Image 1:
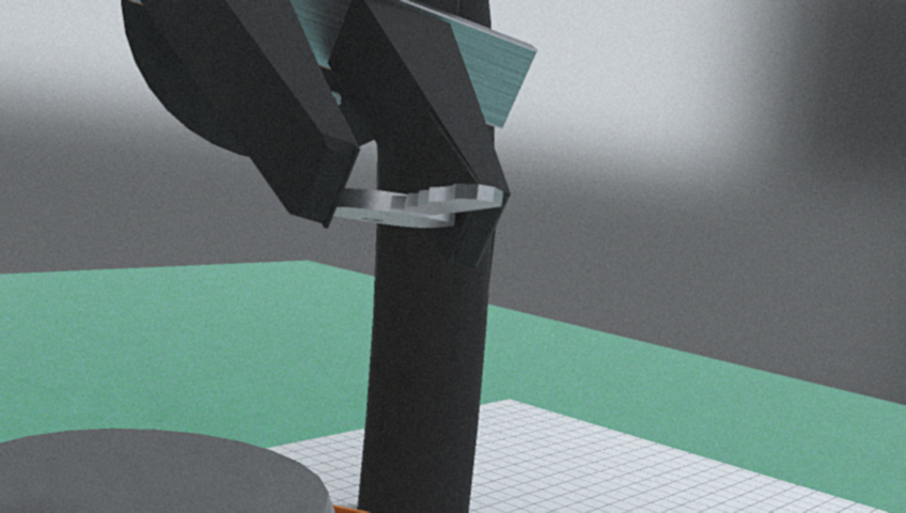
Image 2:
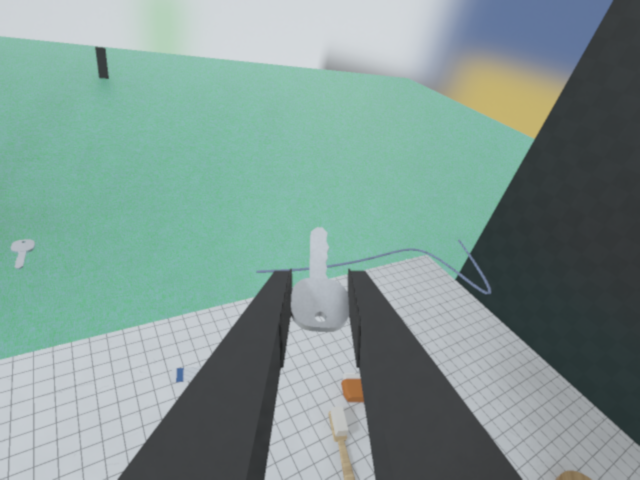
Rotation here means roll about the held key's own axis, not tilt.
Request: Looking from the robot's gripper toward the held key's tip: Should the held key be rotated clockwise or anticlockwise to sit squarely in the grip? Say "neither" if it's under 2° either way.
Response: Anticlockwise
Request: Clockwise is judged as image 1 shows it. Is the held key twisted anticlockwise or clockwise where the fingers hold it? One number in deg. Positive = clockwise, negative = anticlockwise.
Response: -7.7
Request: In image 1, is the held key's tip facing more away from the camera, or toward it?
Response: Toward
